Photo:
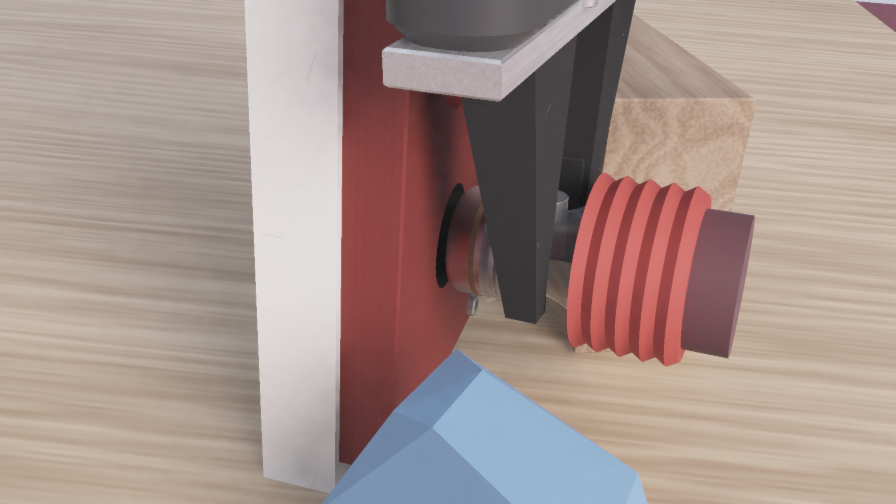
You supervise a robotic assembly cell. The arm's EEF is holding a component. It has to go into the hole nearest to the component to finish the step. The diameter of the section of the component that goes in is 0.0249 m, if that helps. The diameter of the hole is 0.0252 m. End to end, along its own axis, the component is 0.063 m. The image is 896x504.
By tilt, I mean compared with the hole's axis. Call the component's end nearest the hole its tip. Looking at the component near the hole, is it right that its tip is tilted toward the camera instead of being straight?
No
